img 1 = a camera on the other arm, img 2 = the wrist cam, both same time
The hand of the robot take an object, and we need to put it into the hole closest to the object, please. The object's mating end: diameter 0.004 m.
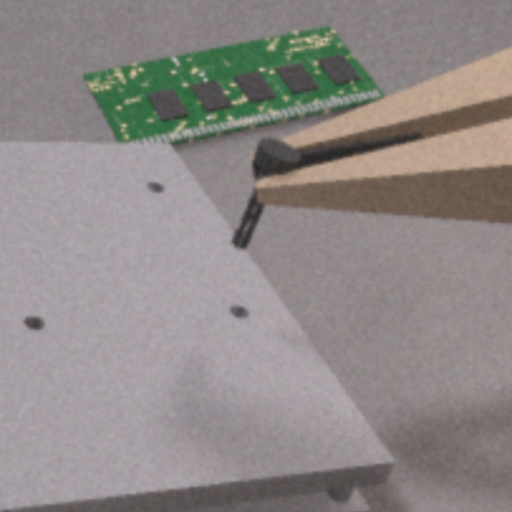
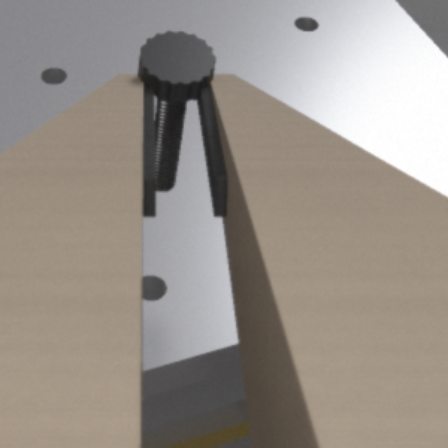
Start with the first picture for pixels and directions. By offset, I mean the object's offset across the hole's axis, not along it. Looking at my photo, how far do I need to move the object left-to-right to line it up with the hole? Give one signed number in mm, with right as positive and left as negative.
+5.2 mm

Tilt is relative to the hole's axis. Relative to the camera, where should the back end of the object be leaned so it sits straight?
Toward the camera

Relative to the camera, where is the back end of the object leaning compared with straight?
Away from the camera

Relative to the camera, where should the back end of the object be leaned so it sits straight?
Toward the camera

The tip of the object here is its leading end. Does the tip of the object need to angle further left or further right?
Further right

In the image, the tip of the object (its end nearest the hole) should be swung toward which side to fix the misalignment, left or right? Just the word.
right
